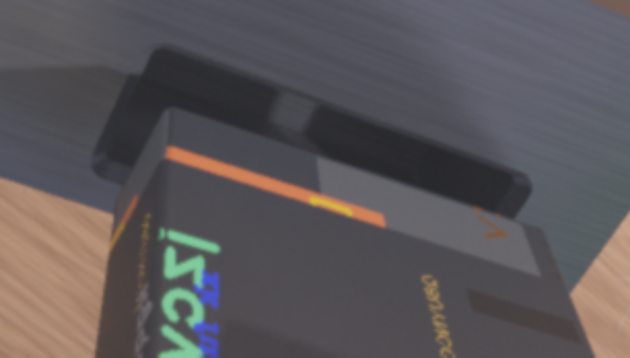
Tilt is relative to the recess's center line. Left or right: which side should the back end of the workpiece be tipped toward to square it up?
Right
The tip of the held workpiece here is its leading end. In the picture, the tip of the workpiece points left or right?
right
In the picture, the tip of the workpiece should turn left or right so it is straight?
left
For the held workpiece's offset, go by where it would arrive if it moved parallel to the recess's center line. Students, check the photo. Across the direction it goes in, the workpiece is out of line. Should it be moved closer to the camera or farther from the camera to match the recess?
Closer
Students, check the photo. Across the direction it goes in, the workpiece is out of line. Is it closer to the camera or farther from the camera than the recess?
Farther
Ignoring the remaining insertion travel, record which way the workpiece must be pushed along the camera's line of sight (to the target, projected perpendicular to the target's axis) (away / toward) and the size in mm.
Toward, 2.0 mm
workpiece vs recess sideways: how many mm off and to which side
1.4 mm, right
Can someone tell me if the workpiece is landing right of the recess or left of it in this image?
It's landing right of it.
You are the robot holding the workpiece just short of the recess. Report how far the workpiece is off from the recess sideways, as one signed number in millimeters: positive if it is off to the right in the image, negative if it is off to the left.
+1.4 mm
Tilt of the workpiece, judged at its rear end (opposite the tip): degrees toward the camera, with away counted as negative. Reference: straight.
-7°
